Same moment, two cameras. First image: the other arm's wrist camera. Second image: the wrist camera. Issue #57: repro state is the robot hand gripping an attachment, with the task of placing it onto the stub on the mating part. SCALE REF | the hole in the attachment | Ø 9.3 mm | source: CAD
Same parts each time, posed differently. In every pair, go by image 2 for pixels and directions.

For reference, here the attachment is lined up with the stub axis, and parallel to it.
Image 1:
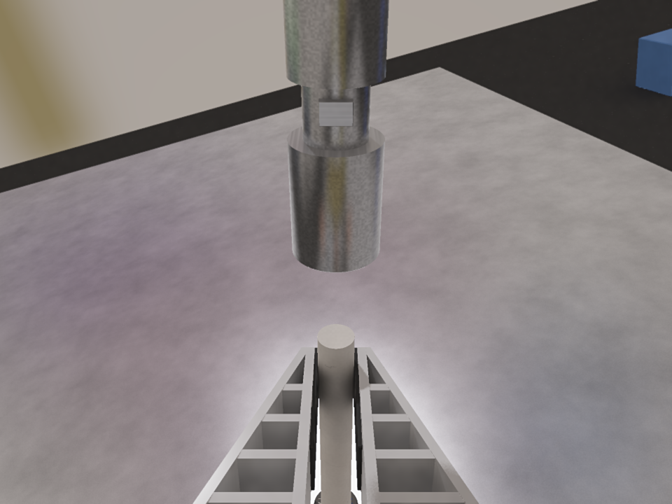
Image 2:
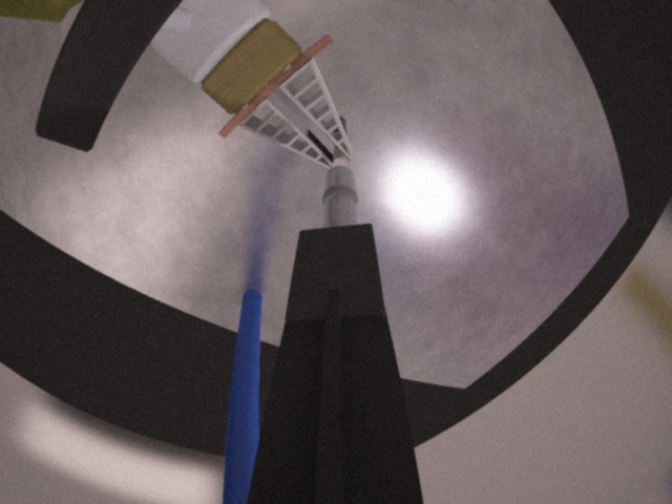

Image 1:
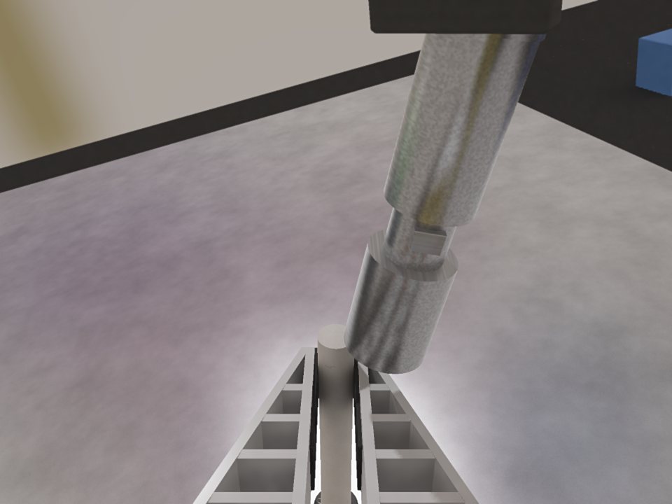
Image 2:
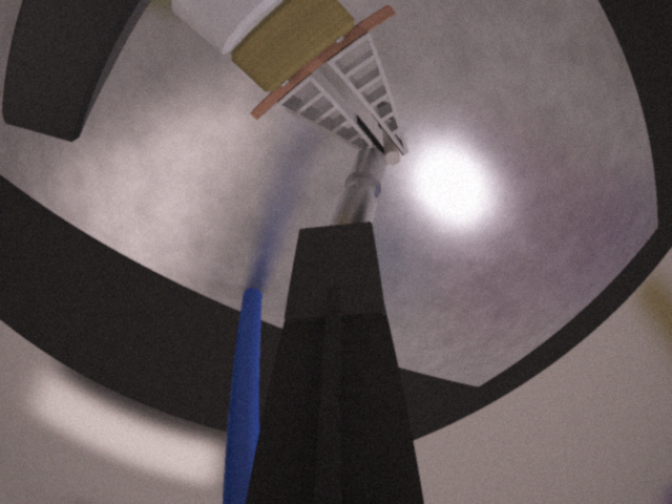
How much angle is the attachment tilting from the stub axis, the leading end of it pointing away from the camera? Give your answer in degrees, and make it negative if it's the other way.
-4.6
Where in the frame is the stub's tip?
(392,158)
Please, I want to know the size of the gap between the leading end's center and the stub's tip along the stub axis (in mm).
3
